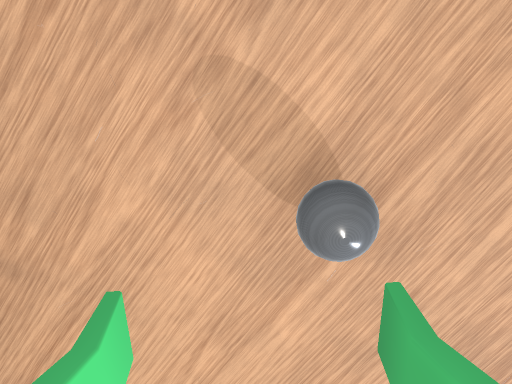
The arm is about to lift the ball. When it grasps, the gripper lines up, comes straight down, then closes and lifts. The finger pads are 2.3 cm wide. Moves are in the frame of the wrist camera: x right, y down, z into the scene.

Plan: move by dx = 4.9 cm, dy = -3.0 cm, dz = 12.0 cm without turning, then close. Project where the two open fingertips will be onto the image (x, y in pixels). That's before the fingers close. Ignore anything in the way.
[286, 202] and [411, 198]

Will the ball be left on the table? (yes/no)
yes

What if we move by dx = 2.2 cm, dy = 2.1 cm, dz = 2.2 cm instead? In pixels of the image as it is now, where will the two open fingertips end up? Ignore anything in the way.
[219, 374] and [431, 367]

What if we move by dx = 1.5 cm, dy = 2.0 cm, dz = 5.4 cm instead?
[208, 336] and [381, 330]
